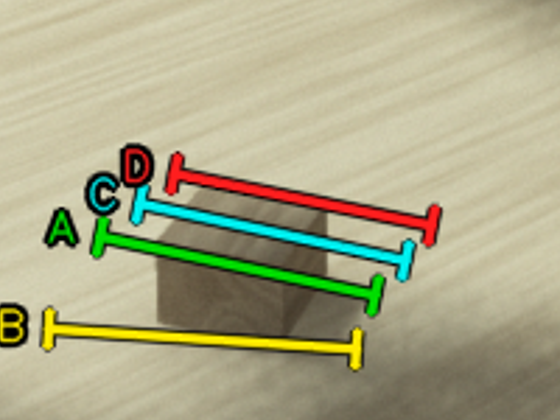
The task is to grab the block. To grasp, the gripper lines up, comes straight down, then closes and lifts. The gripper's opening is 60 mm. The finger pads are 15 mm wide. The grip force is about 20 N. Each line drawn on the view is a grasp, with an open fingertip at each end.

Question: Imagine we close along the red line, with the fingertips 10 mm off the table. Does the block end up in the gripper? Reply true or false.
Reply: false
